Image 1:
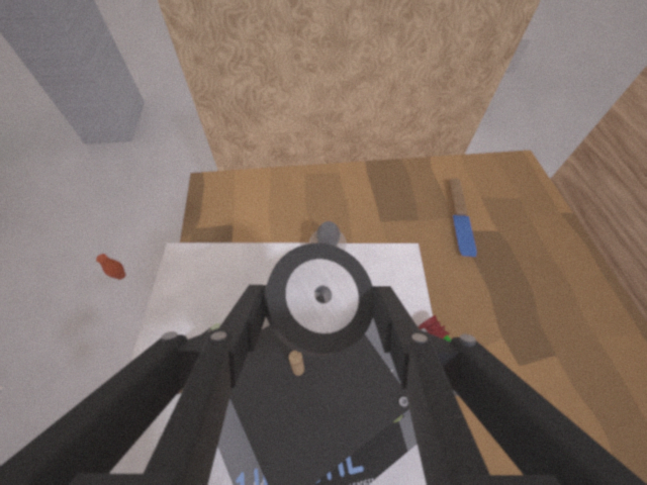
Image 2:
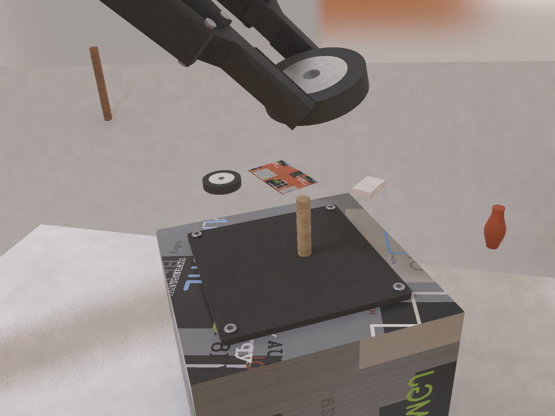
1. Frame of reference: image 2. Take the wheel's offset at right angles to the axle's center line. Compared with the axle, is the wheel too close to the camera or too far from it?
Too close
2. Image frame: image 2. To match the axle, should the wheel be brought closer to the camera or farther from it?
Farther
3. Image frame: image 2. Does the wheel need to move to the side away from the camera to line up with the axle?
Yes
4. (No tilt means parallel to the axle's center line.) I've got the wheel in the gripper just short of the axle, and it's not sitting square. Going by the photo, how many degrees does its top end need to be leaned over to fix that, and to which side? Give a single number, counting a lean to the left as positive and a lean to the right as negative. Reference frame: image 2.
-11°
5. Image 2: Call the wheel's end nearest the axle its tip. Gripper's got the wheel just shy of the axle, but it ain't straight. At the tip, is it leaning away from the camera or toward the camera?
Away
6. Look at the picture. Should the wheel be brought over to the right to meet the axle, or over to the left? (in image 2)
left
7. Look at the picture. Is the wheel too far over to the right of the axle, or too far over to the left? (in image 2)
right
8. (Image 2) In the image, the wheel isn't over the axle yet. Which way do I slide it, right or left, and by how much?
Left, 8 mm
